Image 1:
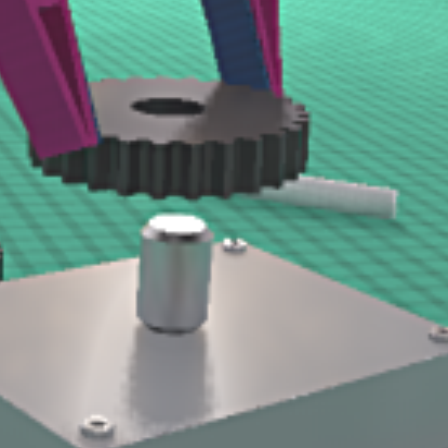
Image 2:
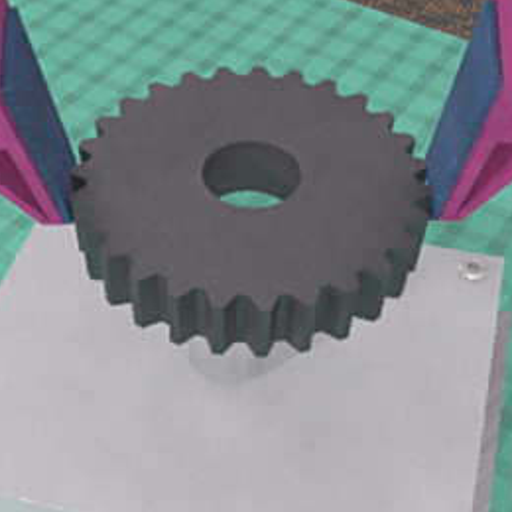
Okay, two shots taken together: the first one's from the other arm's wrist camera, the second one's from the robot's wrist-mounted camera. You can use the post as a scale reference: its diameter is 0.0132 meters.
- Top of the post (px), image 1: (177, 223)
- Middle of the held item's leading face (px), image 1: (167, 158)
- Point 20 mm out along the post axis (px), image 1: (185, 114)
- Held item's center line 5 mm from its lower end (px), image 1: (168, 130)
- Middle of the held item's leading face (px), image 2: (249, 223)
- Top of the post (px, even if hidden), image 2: (224, 281)
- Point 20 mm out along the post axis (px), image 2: (220, 181)
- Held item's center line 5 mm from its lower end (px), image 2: (250, 196)
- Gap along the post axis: 12.7 mm
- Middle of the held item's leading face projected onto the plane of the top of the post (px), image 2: (249, 283)
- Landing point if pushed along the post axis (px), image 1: (163, 227)
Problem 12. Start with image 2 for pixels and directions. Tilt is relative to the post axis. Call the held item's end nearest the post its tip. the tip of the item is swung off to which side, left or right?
left
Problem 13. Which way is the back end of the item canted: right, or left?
It's canted right.
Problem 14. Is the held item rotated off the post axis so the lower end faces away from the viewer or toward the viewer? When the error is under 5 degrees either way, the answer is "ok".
ok
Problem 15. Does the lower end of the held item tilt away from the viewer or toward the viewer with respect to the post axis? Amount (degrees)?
0 degrees
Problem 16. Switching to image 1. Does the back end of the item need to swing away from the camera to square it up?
Yes
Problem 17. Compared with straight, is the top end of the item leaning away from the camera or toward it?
Toward
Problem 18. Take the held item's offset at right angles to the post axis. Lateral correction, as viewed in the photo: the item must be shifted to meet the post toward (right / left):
Right
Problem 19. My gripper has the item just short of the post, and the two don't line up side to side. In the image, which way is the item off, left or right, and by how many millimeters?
Left, 2.6 mm
